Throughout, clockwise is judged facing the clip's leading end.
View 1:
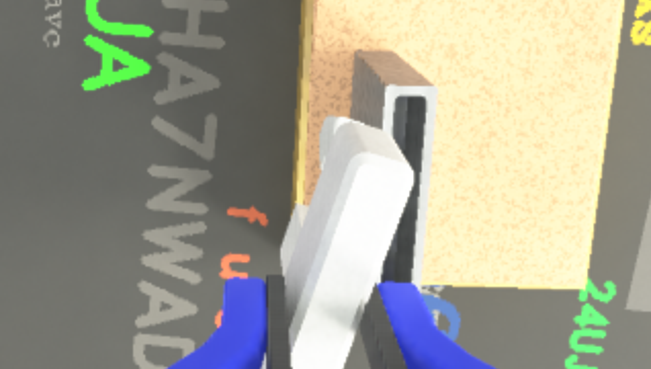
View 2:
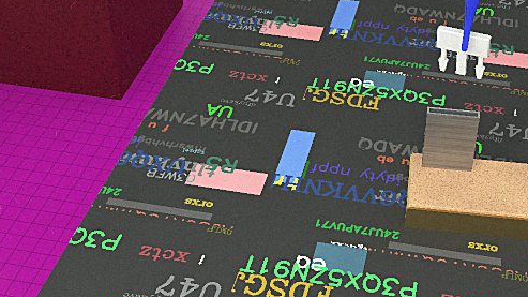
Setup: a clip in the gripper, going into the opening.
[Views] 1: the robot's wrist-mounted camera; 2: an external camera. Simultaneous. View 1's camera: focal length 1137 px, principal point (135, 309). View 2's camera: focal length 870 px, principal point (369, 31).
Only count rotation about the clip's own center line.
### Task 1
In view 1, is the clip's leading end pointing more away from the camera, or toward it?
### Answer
Away
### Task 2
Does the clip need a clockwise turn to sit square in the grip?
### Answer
Yes
